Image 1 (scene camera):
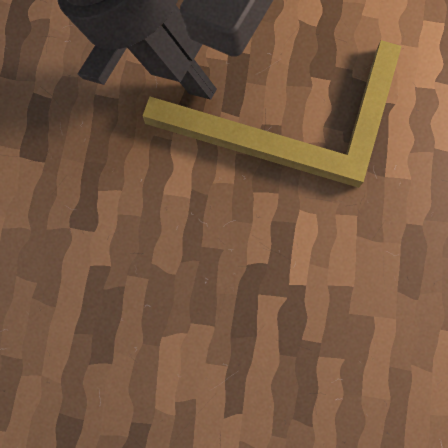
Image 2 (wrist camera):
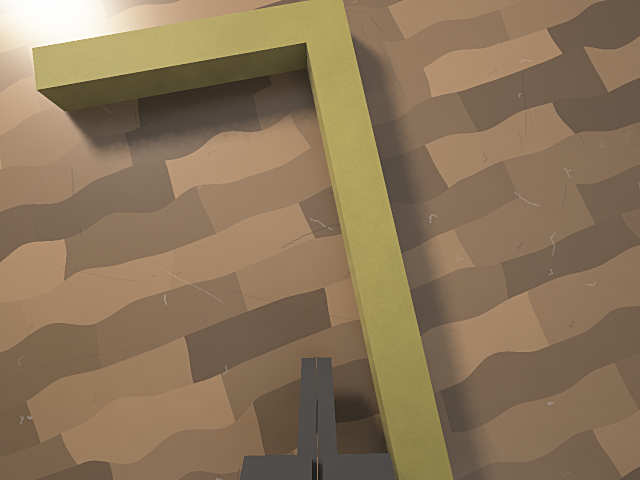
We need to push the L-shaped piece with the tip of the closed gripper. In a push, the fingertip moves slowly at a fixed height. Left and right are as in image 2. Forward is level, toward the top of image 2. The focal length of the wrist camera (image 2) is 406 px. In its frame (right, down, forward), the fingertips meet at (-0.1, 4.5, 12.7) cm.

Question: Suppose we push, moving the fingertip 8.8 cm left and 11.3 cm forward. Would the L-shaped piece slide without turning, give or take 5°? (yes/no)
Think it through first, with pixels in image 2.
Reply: The push goes from (316, 383) to (67, 49).
In image 2, it goes mostly up.
The center of mass is at (295, 163).
The push's line passes left of the center of mass.
Pushing up, left of the center of mass, turns it clockwise.
Answer: no

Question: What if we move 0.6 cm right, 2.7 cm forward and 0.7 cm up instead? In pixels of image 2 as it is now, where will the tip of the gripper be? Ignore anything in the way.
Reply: (337, 294)
